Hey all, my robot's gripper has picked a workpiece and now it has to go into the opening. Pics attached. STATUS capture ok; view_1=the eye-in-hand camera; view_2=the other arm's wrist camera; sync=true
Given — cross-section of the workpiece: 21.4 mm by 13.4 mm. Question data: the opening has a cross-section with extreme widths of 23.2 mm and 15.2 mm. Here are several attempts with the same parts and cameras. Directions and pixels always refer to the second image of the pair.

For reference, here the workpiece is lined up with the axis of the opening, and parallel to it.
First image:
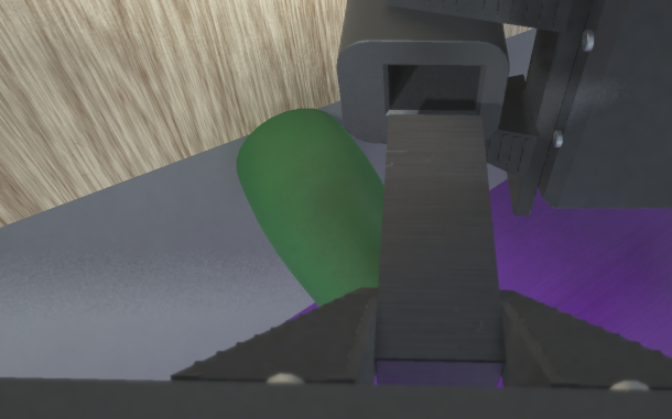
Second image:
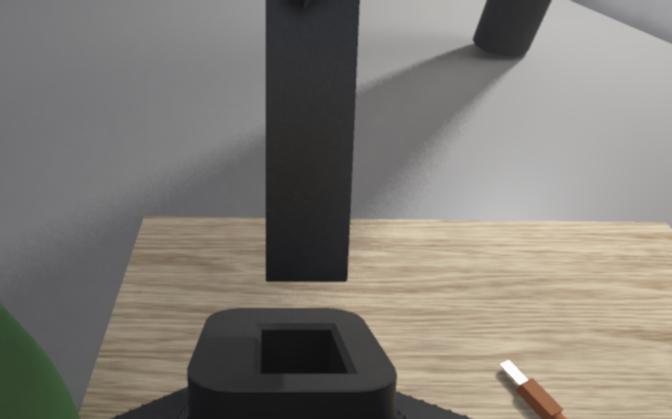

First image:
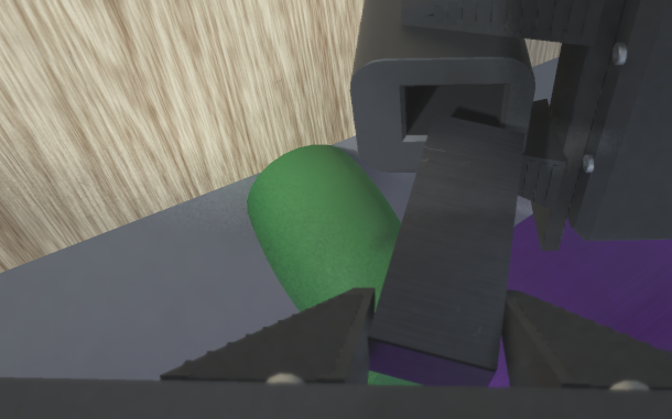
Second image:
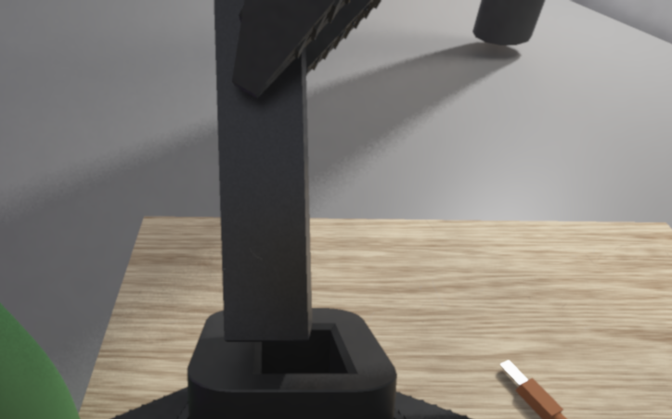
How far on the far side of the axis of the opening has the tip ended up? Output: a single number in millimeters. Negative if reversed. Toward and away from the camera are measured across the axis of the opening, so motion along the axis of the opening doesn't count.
-5.2

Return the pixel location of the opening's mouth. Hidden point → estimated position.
(299, 344)

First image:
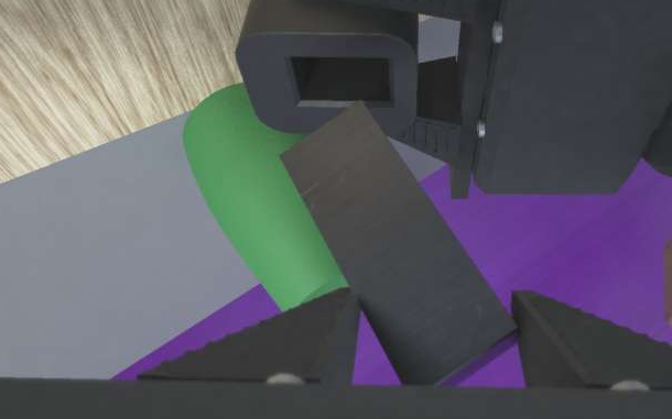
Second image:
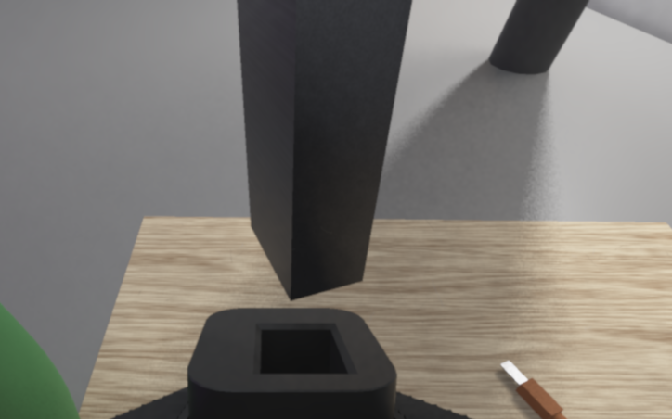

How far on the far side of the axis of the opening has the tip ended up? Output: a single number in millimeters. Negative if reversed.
0.8

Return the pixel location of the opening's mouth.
(299, 344)

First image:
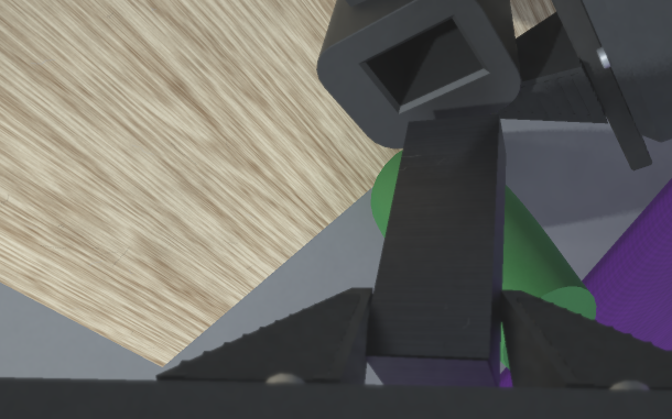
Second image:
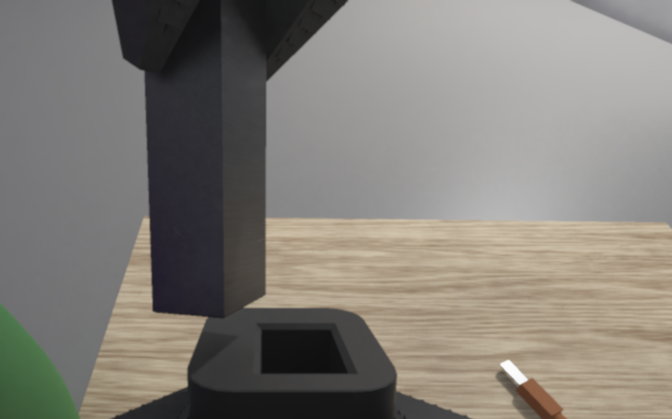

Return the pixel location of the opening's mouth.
(299, 344)

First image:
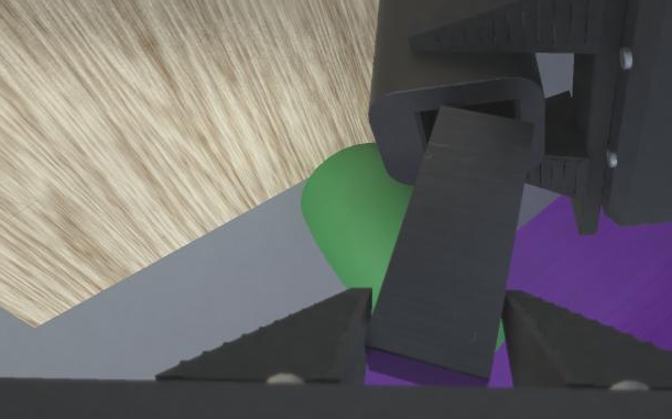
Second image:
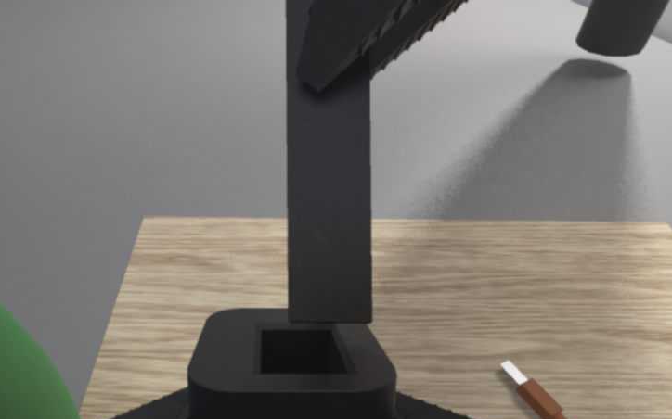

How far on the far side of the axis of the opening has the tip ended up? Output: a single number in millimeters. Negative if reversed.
-2.9

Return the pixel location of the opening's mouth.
(299, 344)

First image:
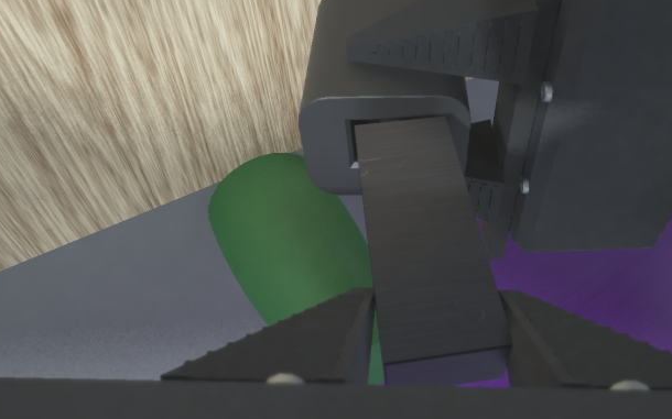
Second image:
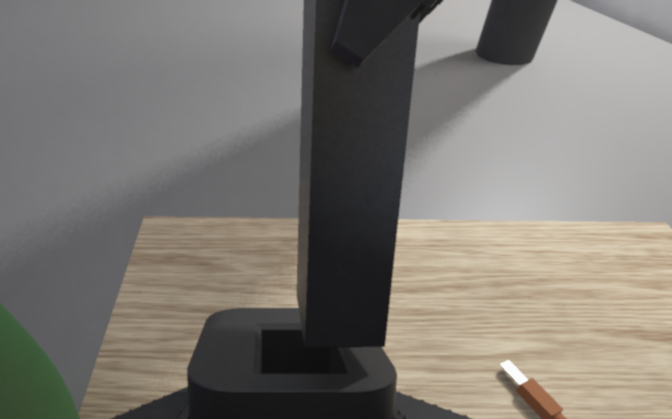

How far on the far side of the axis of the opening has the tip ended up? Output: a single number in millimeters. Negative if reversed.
-0.1

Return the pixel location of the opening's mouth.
(299, 344)
